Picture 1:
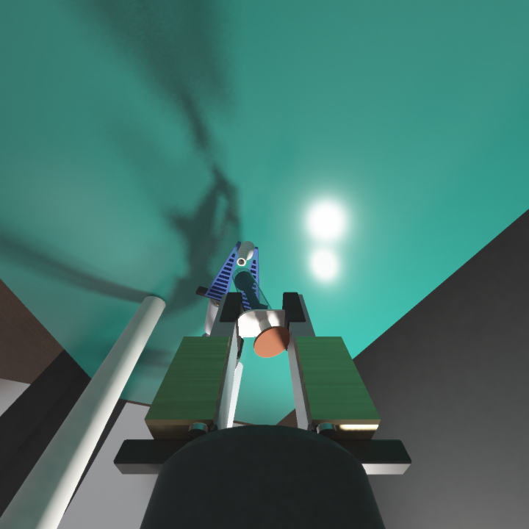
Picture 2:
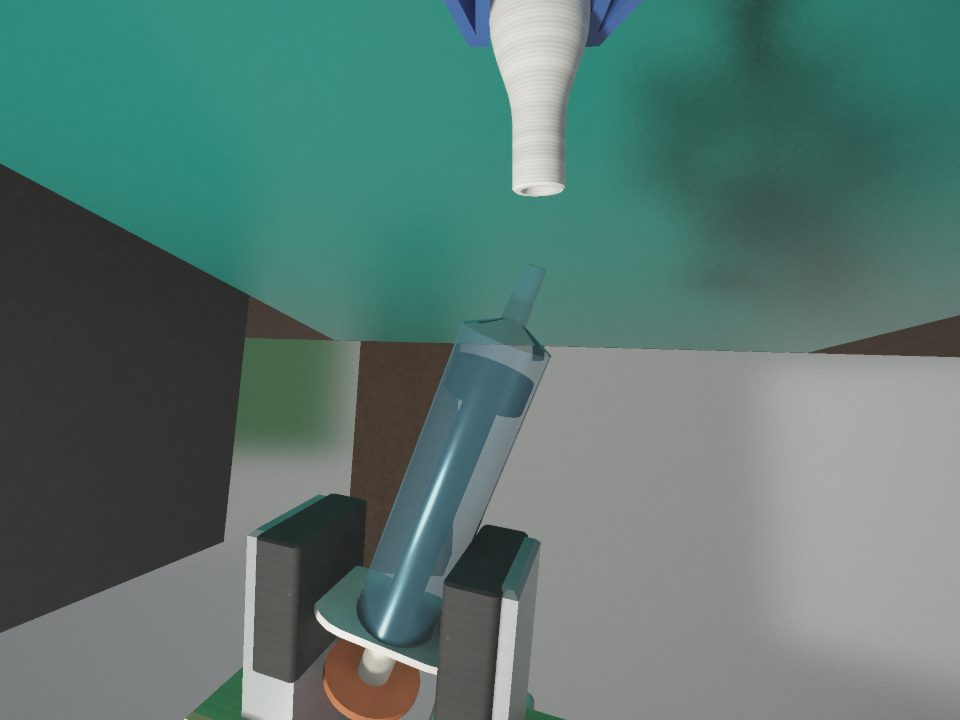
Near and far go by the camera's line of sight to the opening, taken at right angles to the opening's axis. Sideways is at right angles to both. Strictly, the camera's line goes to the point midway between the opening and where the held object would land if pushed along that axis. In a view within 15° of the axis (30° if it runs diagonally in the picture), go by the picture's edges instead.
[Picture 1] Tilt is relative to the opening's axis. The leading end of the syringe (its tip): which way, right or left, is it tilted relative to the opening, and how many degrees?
Left, 20.7°
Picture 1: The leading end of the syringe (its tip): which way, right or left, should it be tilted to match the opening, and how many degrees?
Right, 20.7°
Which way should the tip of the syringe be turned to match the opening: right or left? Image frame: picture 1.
Right
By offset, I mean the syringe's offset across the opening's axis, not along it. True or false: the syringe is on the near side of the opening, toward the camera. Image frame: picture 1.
False
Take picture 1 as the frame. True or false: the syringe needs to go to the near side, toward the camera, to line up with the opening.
True
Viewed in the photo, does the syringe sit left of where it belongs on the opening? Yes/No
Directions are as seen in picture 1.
No
